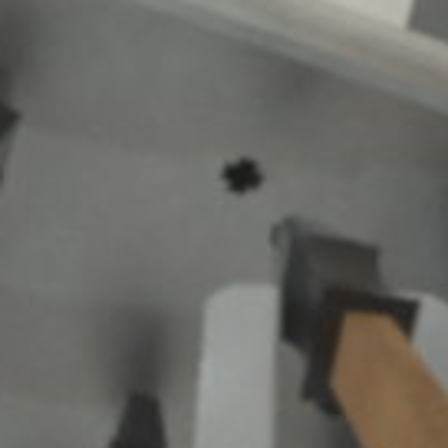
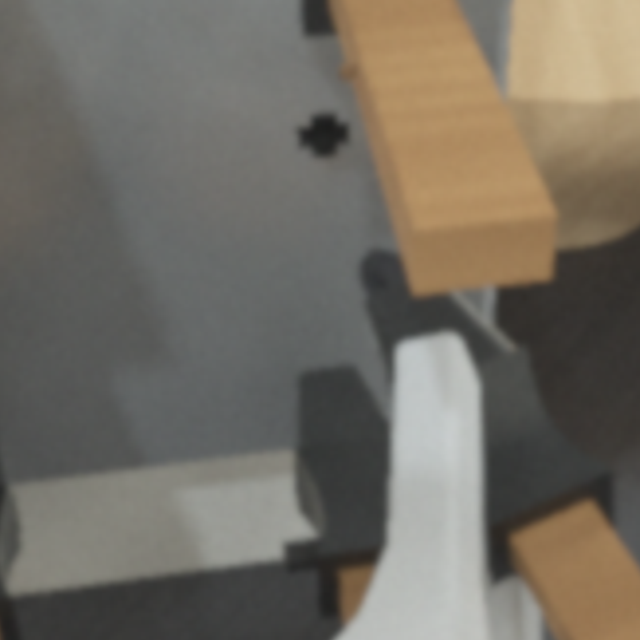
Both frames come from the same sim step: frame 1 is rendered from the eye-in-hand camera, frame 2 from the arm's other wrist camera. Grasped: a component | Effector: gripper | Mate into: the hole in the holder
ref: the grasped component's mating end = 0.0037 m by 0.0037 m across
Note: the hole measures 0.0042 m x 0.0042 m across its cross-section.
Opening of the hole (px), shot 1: (242, 176)
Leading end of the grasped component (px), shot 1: (286, 229)
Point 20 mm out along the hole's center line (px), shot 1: (242, 284)
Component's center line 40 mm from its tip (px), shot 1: (405, 423)
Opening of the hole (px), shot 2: (323, 135)
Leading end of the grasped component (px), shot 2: (372, 257)
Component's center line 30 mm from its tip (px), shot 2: (566, 556)
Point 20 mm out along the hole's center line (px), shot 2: (369, 297)
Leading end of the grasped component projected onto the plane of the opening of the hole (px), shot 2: (347, 171)
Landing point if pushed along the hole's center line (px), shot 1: (283, 172)
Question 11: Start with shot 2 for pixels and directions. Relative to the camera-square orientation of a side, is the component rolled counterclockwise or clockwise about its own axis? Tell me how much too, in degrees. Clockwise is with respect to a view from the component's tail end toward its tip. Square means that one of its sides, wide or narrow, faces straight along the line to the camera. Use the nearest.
Clockwise, 16.0 deg
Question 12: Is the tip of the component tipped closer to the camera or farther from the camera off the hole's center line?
Closer
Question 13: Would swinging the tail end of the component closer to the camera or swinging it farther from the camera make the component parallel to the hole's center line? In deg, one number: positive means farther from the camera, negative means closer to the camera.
-7.9
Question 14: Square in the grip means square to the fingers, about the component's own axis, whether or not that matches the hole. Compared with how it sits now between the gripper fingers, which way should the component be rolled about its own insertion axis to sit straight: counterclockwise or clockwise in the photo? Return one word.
counterclockwise
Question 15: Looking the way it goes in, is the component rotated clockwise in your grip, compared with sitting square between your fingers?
Yes
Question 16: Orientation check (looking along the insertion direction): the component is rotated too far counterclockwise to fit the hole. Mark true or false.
True
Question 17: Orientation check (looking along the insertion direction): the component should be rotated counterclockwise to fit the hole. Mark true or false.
False
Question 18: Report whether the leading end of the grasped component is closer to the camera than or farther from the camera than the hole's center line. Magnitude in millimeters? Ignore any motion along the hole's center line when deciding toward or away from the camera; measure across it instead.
Farther, 4.0 mm
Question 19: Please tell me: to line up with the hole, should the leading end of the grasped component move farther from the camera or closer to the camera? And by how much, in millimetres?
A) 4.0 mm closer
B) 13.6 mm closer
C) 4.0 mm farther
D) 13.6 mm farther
A
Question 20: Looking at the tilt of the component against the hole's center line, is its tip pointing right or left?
Left
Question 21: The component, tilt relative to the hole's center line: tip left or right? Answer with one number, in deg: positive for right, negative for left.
-12.6
